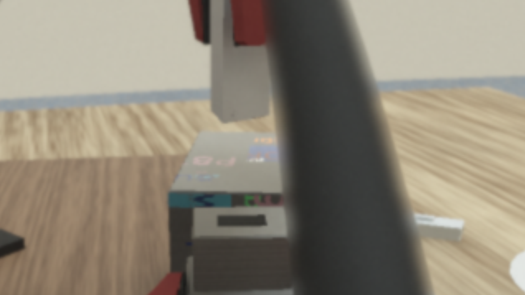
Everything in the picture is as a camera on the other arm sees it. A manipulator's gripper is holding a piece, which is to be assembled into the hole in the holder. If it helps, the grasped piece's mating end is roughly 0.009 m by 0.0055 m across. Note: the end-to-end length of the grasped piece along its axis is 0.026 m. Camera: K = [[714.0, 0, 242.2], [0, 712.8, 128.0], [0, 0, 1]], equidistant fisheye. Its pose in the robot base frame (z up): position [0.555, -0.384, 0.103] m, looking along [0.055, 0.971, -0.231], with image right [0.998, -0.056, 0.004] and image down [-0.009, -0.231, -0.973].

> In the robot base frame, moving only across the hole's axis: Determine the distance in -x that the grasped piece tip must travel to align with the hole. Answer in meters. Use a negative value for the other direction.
-0.0007
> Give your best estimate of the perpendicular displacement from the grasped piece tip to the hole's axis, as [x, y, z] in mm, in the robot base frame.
[0.7, 5.0, 0.1]
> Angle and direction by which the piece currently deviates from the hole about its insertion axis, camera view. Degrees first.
21° counterclockwise
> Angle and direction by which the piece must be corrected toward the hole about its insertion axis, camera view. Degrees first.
21° clockwise
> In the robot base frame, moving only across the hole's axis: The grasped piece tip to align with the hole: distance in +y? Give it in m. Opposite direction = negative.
0.0050
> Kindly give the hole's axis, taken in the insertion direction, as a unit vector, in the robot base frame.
[0.00, 0.02, -1.00]
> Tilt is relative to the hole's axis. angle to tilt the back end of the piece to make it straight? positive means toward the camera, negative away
-11°
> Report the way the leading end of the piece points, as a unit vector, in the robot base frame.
[0.00, 0.22, -0.98]
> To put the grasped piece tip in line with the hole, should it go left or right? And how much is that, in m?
Right, 0.0004 m
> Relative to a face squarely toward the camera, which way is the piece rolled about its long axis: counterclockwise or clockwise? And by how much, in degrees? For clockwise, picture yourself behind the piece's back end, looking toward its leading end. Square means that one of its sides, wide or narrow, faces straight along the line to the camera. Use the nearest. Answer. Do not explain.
Counterclockwise, 24 degrees
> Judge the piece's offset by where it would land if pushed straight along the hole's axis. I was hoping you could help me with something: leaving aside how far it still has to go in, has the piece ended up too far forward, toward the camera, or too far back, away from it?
forward
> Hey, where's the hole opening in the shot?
[241, 220]
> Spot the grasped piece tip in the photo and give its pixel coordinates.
[240, 114]
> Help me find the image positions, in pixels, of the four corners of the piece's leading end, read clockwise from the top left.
[210, 112], [256, 104], [269, 116], [222, 125]
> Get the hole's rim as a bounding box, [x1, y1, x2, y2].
[216, 214, 267, 226]
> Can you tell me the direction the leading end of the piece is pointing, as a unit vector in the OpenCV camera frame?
[-0.02, 0.90, 0.44]
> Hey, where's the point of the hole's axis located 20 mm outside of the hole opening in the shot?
[242, 119]
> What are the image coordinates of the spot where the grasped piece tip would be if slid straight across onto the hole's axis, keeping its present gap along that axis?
[242, 108]
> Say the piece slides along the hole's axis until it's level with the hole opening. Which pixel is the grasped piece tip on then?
[239, 230]
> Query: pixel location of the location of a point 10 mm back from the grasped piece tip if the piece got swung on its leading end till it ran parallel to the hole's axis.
[240, 58]
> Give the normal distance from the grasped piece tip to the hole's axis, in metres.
0.0050 m
